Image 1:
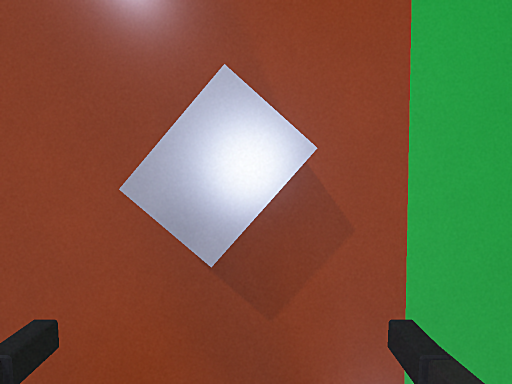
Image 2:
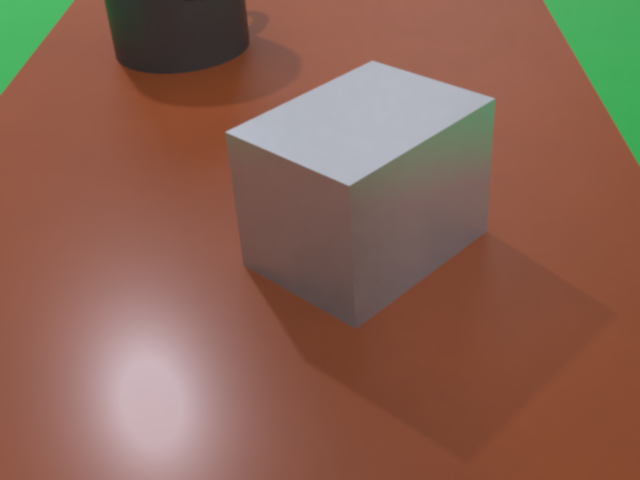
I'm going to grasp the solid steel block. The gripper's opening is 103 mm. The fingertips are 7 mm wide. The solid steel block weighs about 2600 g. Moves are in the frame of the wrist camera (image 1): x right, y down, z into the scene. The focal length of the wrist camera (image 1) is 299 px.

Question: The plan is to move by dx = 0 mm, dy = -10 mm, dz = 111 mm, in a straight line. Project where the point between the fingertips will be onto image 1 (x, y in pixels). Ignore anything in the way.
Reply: (240, 242)

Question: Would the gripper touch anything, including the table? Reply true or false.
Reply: false
